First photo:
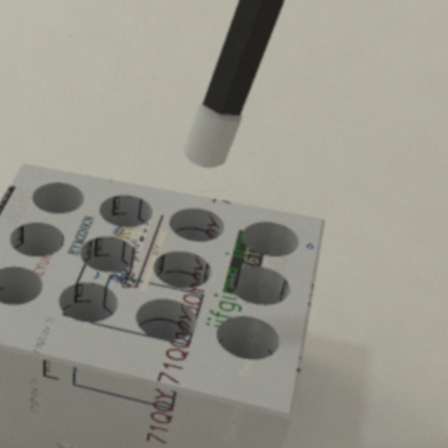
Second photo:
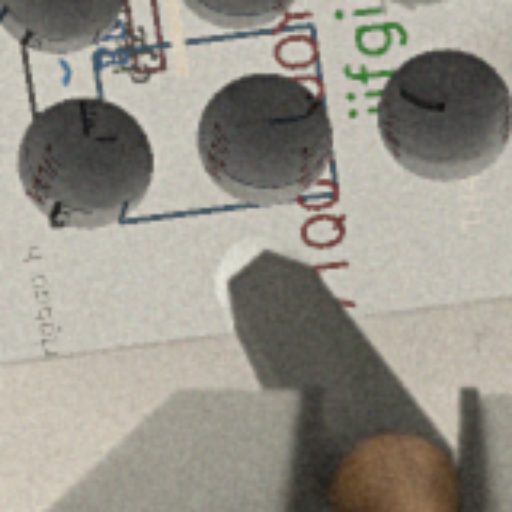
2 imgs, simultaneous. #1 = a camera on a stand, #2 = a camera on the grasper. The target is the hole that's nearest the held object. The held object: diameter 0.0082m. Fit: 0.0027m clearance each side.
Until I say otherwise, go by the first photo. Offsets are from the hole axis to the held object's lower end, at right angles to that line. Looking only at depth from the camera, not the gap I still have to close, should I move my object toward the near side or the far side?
Toward the far side.
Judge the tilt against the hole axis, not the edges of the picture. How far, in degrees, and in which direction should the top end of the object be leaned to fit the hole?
9° to the left
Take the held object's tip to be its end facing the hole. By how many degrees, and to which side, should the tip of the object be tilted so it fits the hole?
9° to the right
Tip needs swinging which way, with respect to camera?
Away from the camera.
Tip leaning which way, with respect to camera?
Toward the camera.
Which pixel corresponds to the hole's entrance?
[166, 319]
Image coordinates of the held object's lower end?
[202, 159]
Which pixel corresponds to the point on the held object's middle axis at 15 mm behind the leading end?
[230, 84]
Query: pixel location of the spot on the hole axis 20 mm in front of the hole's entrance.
[178, 250]
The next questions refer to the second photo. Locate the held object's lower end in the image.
[262, 281]
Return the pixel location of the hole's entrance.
[265, 139]
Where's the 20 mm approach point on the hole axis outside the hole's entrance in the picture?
[254, 194]
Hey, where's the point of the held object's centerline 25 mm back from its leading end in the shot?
[288, 322]
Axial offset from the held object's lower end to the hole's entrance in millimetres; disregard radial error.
43 mm
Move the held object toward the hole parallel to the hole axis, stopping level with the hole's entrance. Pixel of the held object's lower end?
[284, 147]
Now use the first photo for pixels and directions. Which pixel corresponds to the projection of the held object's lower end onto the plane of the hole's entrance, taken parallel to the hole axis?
[173, 324]
